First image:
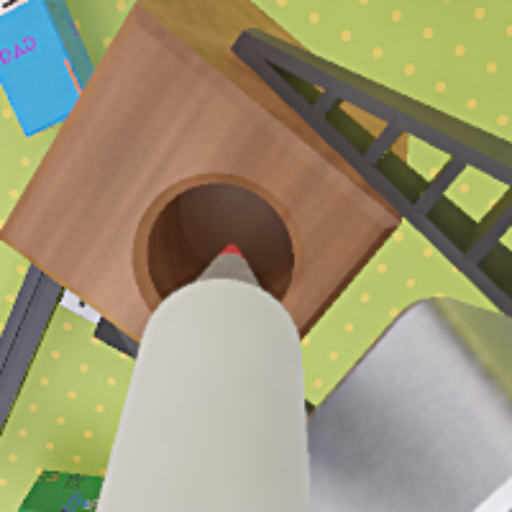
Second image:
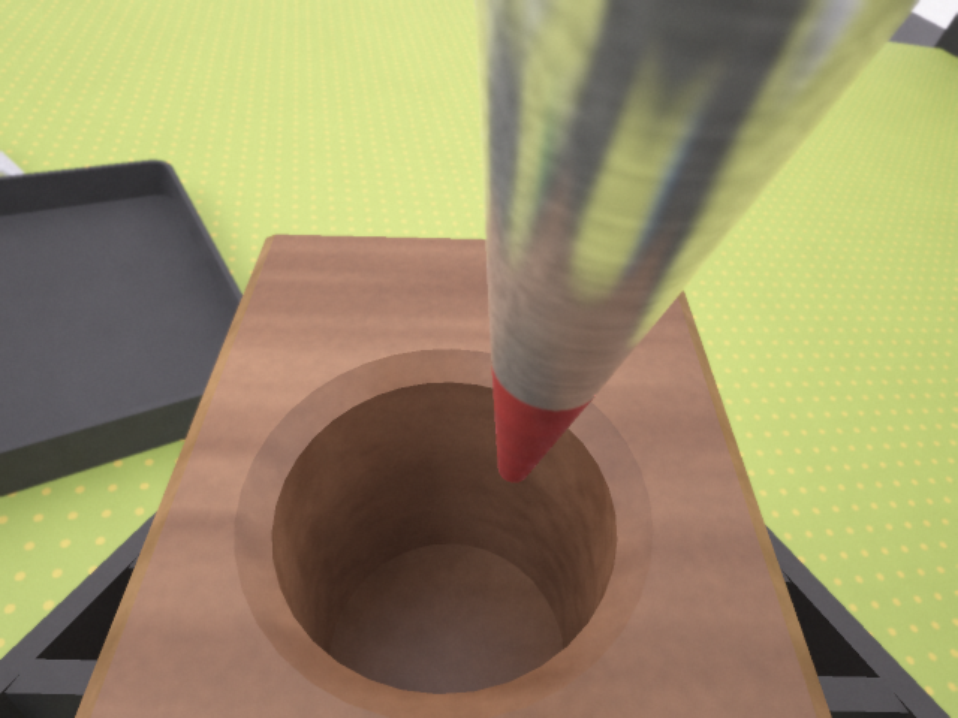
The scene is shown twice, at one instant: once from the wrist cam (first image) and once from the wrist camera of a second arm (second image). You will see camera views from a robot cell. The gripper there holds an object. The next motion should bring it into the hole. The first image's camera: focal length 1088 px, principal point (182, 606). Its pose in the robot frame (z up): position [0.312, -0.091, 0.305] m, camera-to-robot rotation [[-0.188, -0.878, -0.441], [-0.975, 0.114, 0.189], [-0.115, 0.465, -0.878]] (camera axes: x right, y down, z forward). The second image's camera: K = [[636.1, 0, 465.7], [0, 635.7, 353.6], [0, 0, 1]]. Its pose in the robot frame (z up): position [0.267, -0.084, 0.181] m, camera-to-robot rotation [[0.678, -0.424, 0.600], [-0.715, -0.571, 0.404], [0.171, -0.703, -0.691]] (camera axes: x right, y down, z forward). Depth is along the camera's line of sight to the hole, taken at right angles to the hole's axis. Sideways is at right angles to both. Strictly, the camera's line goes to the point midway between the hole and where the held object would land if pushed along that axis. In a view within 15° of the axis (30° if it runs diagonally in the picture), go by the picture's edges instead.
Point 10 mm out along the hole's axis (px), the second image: (444, 384)
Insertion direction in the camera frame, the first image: [0.18, -0.58, 0.79]

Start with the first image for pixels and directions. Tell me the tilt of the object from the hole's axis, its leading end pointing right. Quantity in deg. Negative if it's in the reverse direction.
-6

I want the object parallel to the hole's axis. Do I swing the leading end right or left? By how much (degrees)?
Right, 6°
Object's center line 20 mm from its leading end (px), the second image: (613, 164)
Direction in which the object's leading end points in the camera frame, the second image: [-0.11, 0.63, 0.77]
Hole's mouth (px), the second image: (445, 494)

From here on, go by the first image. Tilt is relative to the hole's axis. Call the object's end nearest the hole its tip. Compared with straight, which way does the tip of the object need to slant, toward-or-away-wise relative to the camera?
Toward the camera
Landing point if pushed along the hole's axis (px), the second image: (509, 498)
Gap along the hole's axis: 3.1 mm
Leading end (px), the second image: (513, 468)
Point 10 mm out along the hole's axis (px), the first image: (205, 289)
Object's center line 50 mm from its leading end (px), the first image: (216, 402)
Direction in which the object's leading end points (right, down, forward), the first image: [0.07, -0.57, 0.82]
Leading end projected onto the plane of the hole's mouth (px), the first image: (235, 243)
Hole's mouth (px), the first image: (217, 264)
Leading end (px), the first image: (231, 250)

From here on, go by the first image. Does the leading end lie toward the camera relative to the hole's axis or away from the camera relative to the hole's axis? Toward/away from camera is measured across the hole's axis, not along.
Toward

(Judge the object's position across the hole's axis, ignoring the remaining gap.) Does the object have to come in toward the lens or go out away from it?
out

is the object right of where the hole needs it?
yes
